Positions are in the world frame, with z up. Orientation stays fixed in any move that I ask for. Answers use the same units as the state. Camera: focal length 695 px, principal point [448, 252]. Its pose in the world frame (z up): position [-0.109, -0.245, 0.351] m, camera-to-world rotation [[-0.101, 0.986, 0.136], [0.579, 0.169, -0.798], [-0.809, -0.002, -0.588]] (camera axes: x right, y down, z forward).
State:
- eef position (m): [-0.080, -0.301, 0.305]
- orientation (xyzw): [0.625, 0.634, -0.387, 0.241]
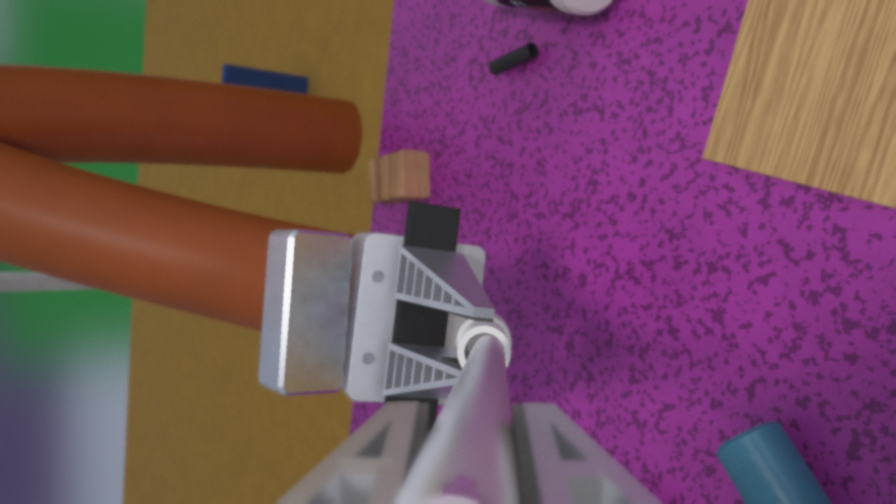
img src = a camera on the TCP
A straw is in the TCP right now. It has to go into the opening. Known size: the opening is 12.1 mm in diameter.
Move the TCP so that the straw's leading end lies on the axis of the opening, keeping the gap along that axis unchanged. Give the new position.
[-0.077, -0.301, 0.306]
